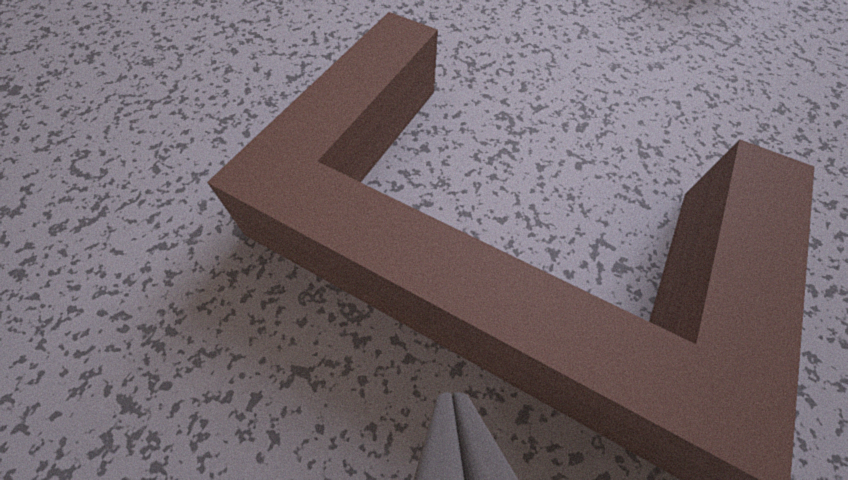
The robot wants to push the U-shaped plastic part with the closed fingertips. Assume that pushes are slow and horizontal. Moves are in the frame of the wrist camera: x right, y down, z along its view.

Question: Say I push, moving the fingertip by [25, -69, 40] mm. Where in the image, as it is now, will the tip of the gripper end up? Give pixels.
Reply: [514, 156]

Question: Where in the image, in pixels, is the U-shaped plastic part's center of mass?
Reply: [495, 233]

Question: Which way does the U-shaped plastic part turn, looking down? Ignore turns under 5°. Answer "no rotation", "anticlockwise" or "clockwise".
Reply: no rotation

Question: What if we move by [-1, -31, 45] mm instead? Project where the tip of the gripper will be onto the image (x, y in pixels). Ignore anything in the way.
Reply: [440, 263]

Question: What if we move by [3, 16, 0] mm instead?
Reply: [465, 467]
